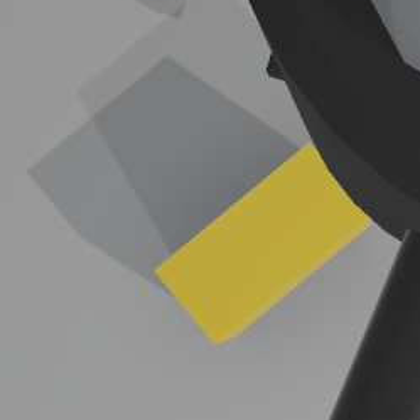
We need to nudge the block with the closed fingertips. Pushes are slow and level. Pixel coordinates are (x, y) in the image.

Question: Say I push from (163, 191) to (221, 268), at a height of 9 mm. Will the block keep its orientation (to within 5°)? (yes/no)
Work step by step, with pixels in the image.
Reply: In the image, it goes mostly down.
The center of mass is at (269, 245). Projected to the push's height, it's at (274, 247).
The push's line passes left of the center of mass.
Pushing down, left of the center of mass, turns it counterclockwise.
Answer: no
